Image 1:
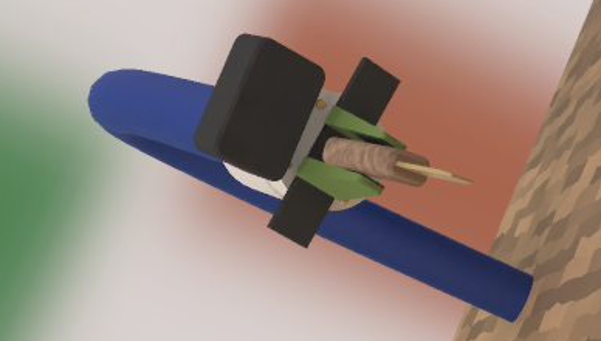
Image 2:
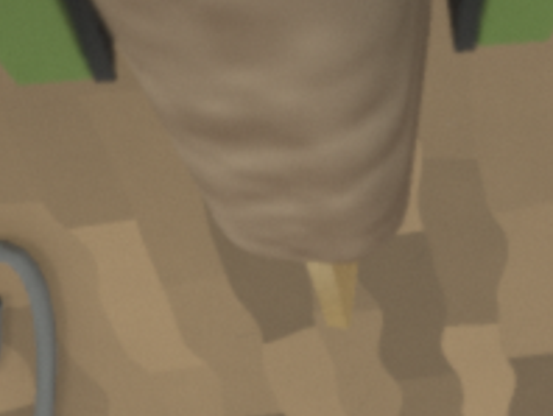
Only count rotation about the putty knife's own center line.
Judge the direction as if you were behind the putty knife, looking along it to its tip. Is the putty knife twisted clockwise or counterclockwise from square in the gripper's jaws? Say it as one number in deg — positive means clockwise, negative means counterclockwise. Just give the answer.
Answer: 13
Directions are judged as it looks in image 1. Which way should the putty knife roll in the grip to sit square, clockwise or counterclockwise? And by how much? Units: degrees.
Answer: Clockwise, 13 deg
